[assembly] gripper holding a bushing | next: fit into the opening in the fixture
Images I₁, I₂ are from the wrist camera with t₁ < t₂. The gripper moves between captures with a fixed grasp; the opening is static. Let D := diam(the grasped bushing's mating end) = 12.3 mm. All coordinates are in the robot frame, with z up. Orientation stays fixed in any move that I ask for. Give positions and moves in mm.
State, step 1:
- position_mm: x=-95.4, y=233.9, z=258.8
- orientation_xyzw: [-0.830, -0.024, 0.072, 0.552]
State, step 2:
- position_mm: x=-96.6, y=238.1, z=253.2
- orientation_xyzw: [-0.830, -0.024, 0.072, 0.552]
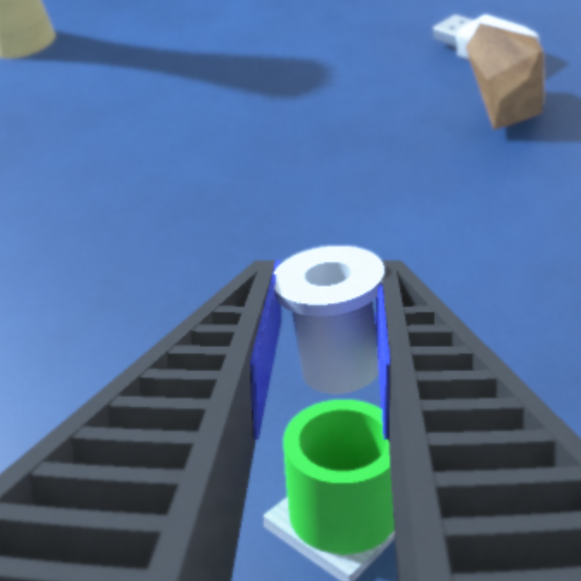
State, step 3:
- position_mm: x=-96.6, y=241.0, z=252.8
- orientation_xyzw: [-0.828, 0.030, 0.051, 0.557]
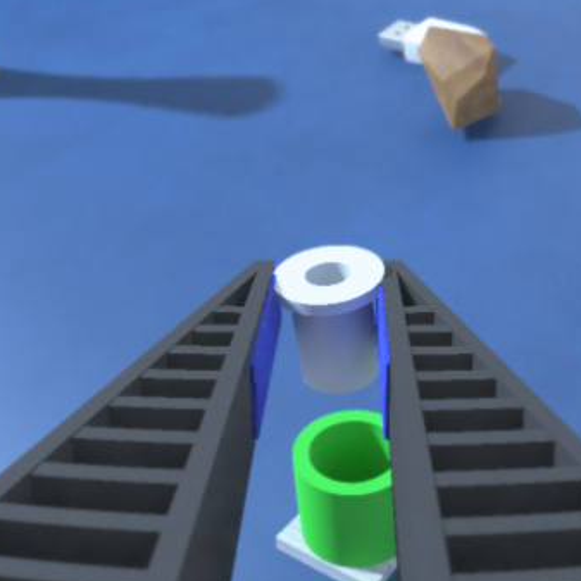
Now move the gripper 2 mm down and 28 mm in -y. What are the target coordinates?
x=-96.6, y=213.0, z=250.8
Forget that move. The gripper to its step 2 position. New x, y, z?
x=-96.6, y=238.1, z=253.2
